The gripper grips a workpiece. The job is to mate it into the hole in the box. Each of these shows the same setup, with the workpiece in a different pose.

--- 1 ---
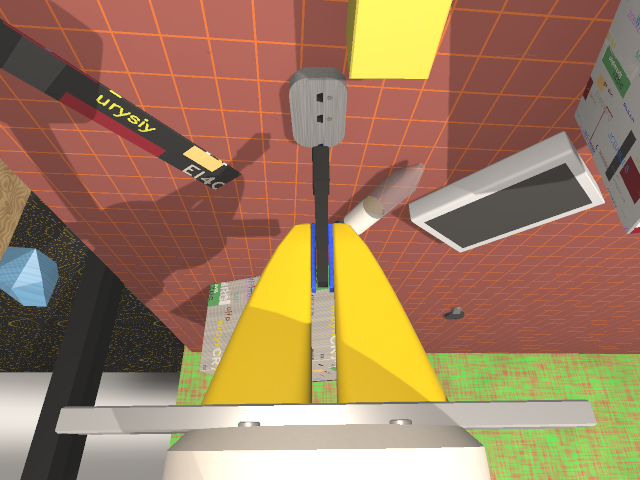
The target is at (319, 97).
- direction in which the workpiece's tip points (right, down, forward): [-0.01, -0.88, 0.47]

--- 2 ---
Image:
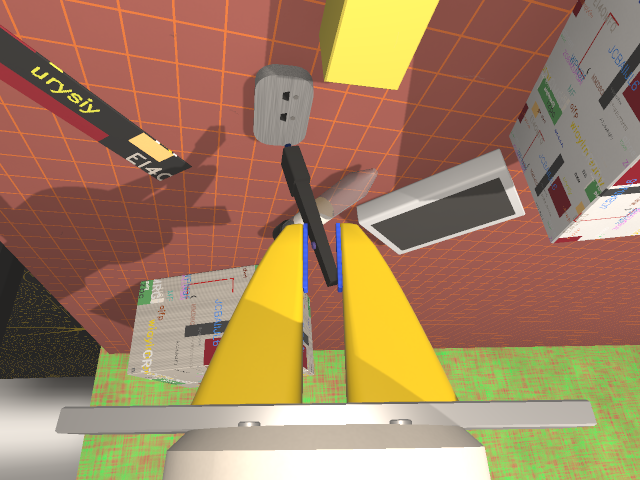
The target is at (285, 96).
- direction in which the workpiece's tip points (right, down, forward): [-0.30, -0.87, 0.40]

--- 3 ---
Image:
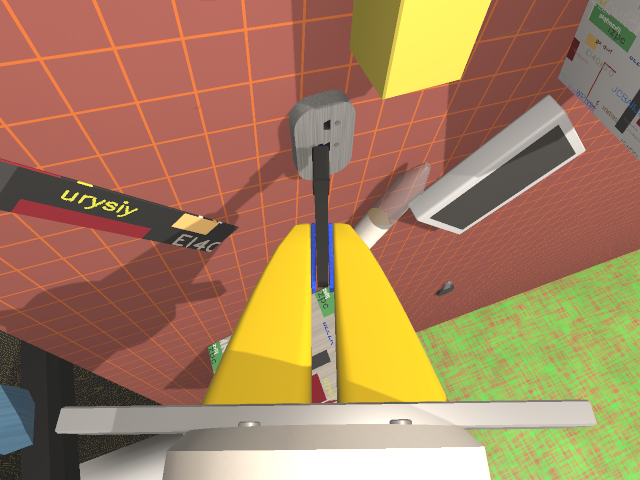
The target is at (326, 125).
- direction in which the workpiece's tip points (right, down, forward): [-0.01, -0.88, 0.47]

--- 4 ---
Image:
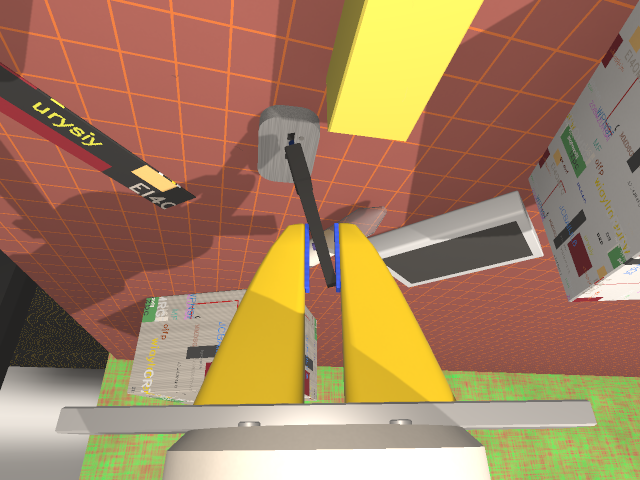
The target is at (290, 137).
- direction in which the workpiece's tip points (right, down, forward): [-0.26, -0.90, 0.36]

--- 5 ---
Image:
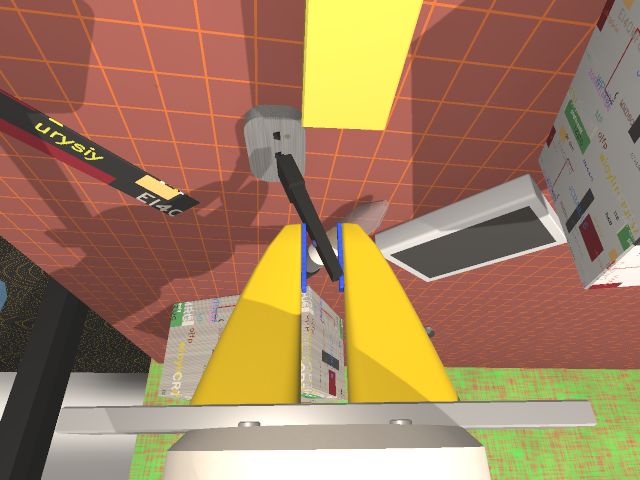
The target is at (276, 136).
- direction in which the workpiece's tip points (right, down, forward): [-0.37, -0.77, 0.53]

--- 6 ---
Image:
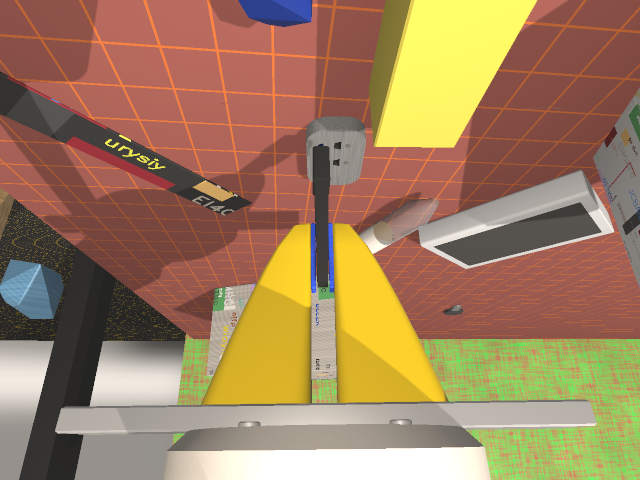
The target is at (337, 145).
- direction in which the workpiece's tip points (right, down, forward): [-0.01, -0.88, 0.47]

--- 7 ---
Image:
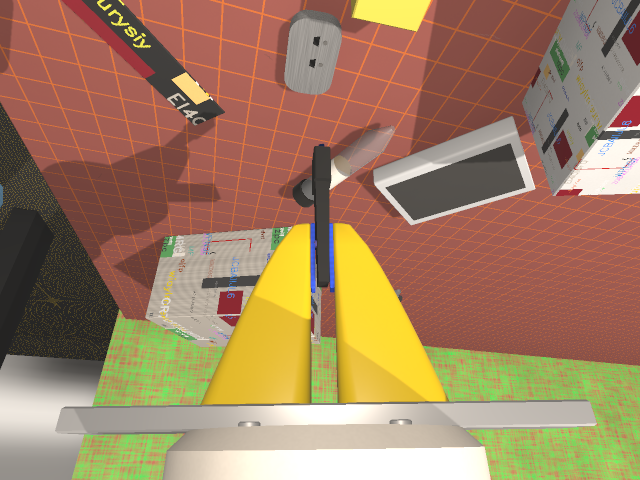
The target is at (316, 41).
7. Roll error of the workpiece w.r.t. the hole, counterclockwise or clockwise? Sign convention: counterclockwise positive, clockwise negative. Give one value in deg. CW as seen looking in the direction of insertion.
4
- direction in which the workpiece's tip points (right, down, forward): [-0.01, -0.88, 0.47]

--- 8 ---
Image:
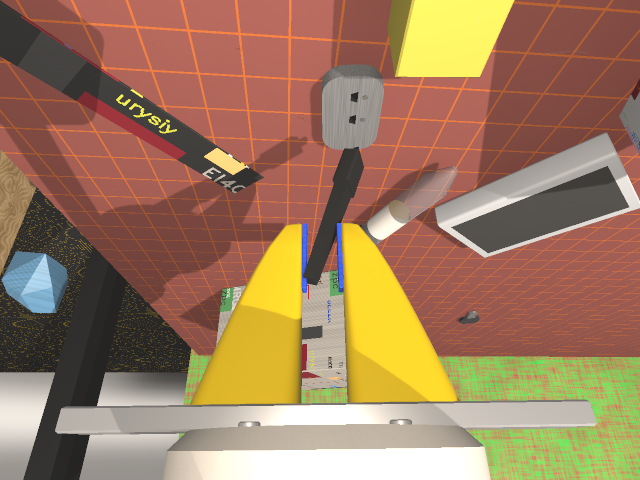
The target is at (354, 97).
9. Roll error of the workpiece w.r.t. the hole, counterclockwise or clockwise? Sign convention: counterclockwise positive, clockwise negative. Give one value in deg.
16
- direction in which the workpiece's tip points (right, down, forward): [0.31, -0.84, 0.45]
